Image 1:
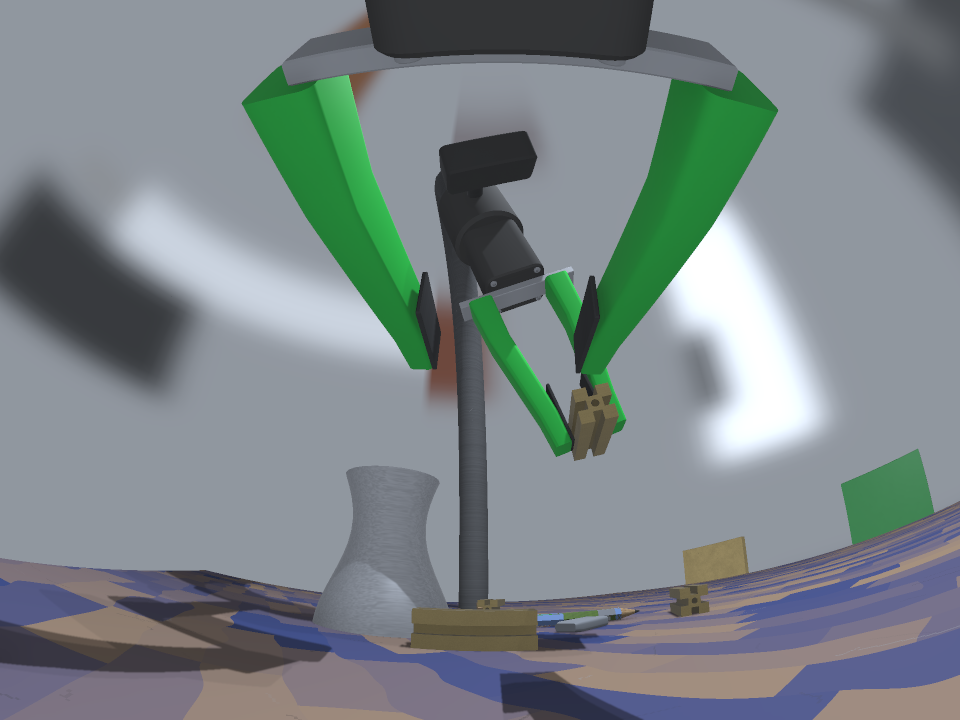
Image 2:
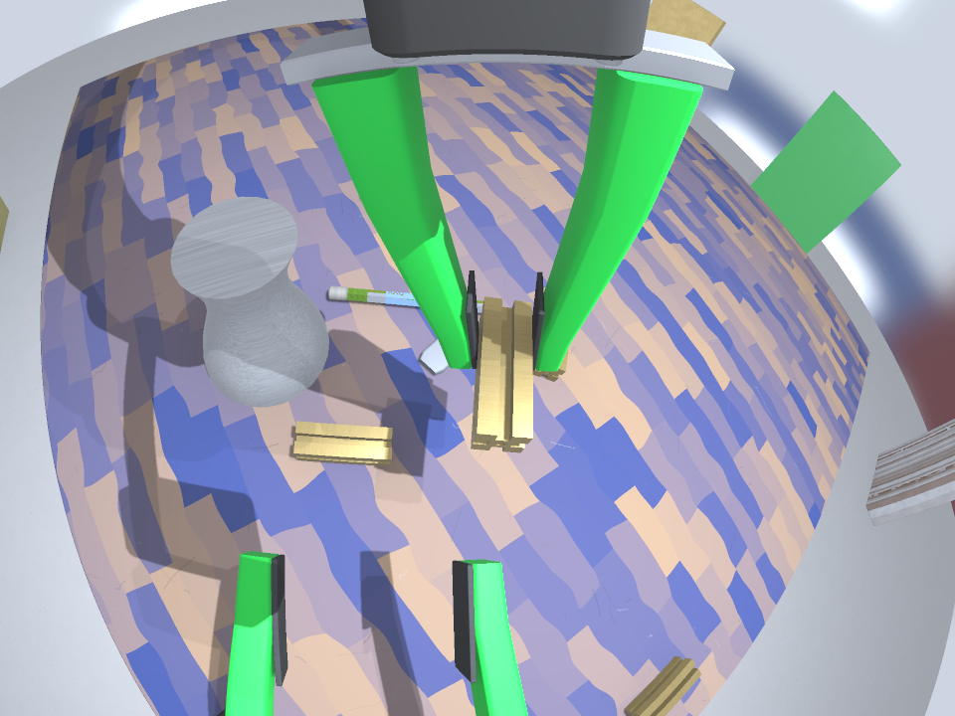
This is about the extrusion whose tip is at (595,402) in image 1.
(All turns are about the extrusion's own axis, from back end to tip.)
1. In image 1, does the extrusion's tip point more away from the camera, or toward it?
Toward

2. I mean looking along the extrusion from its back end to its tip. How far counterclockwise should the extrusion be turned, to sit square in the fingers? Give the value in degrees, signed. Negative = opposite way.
-10
